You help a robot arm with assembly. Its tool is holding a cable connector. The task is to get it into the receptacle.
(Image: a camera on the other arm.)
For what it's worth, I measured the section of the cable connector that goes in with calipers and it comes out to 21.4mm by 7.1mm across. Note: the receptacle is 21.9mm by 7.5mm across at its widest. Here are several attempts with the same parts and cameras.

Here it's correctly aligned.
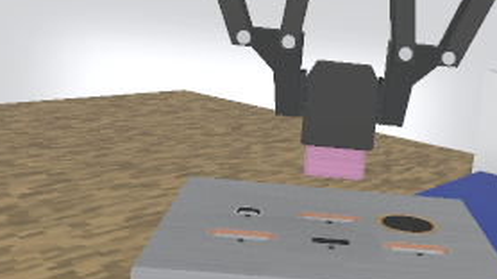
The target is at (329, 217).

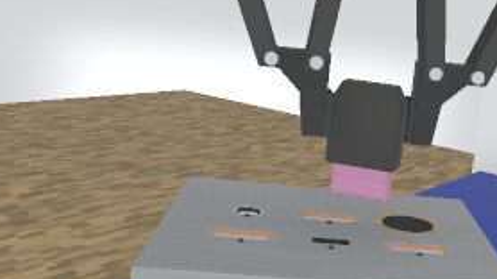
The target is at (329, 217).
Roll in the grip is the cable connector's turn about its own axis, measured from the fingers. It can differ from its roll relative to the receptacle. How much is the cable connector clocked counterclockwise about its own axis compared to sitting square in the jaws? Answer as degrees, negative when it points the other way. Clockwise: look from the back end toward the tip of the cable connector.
-23
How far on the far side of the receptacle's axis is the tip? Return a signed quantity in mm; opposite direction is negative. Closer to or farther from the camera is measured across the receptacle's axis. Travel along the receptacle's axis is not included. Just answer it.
-2.0
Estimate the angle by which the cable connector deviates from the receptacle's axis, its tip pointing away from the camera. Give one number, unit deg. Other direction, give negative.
-1
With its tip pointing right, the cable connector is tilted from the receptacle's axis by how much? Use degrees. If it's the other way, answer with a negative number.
0
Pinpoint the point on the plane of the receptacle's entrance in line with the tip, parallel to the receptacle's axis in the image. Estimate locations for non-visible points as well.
(356, 221)
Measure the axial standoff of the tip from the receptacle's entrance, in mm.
9.9 mm

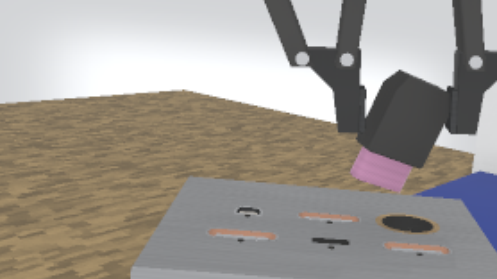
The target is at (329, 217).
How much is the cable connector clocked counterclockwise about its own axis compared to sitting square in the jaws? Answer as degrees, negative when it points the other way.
25
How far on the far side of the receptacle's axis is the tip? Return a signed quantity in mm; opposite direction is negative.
0.7
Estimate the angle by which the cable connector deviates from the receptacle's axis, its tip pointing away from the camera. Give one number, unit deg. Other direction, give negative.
-1
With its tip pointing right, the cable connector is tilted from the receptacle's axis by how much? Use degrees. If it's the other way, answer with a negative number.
-19
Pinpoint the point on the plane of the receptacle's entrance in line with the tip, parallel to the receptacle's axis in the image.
(370, 221)
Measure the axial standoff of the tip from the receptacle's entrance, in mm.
14.5 mm

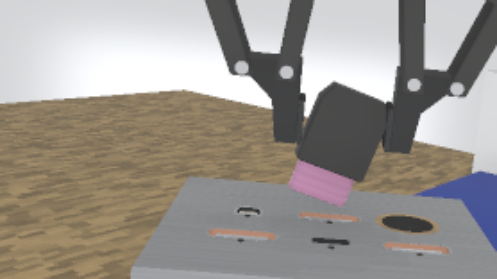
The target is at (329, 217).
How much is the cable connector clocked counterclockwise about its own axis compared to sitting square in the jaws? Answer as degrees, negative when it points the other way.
7
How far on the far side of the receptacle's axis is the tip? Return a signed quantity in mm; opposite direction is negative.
-0.4
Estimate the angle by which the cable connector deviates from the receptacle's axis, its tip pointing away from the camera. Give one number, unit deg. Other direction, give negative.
-2
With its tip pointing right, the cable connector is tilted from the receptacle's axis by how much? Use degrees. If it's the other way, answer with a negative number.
-17
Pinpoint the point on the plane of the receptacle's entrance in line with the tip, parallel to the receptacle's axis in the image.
(313, 216)
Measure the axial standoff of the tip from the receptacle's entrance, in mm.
7.6 mm

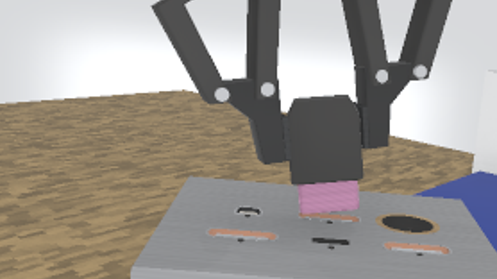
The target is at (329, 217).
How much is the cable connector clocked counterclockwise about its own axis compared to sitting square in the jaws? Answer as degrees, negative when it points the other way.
-18
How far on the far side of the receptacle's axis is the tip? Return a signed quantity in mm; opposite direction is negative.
-1.9
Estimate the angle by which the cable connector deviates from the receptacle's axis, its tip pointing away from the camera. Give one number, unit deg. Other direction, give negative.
0
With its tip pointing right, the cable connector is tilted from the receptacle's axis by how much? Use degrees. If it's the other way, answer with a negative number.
10
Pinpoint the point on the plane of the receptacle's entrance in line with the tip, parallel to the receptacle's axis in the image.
(328, 218)
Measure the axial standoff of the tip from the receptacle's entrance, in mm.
3.5 mm

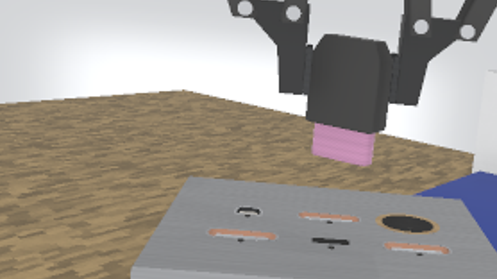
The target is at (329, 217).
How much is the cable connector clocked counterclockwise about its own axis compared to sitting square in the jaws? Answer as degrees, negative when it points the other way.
-31
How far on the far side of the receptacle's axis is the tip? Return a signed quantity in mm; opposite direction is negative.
-17.1
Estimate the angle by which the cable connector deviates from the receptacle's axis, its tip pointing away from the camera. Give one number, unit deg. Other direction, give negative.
0
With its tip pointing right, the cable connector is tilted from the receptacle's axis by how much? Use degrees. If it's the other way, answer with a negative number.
-1
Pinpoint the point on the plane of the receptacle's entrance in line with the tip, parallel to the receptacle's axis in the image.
(333, 232)
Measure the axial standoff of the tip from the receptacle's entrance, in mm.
25.9 mm

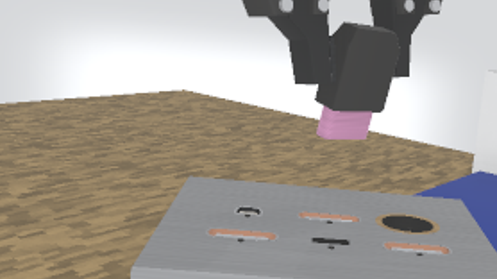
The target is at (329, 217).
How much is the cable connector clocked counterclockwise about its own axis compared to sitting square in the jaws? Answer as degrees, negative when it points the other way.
-1
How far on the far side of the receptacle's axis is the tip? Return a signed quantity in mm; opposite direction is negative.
4.0
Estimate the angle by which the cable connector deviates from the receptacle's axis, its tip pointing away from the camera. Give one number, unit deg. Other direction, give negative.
4
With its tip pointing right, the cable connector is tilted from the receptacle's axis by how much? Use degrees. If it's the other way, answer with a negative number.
-9
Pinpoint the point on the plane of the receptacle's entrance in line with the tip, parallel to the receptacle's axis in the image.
(333, 214)
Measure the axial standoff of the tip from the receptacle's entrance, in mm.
29.4 mm

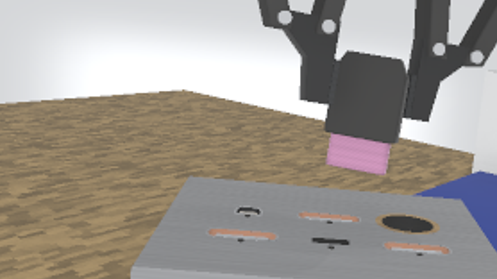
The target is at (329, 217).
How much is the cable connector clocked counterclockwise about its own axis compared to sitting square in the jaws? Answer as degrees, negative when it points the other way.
-28
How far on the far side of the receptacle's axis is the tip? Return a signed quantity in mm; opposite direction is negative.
-4.1
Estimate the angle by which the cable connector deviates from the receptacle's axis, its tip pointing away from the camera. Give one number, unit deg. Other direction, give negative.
-8
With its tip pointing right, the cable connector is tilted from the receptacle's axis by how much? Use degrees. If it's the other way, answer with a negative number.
-4
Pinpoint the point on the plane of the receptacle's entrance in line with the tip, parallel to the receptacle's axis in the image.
(349, 222)
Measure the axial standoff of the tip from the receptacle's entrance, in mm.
19.8 mm
